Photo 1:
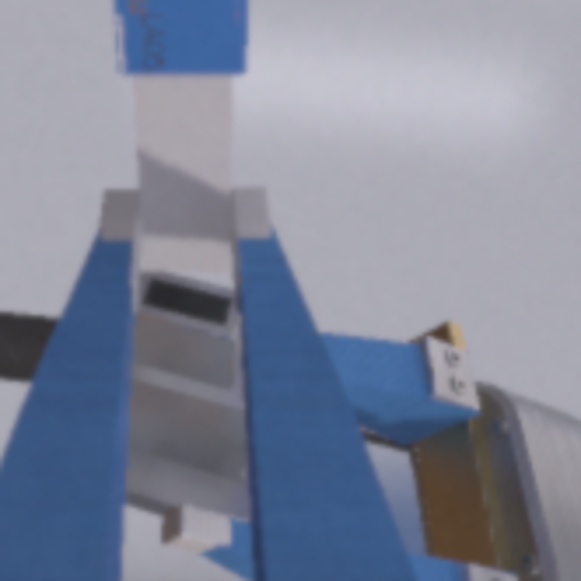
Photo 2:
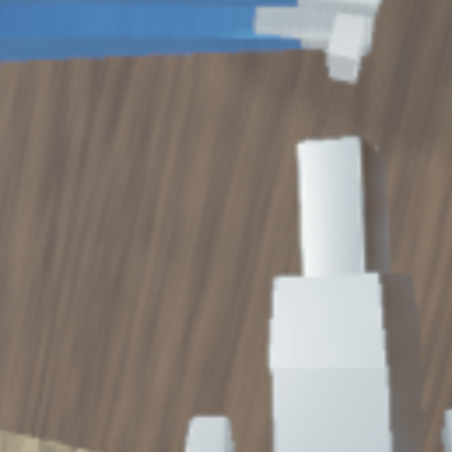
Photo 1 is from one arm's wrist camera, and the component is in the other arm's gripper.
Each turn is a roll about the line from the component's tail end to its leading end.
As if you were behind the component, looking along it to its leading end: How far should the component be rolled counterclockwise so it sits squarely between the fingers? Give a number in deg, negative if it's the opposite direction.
-15
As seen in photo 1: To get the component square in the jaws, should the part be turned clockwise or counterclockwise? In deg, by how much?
counterclockwise, 15 deg
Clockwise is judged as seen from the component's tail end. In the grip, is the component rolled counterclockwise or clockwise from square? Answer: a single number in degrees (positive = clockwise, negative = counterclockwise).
-15
